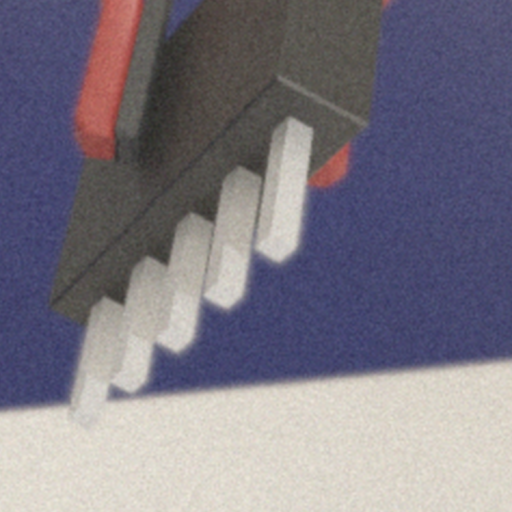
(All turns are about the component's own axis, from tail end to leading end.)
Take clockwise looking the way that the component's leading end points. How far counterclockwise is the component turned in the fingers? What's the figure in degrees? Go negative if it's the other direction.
30
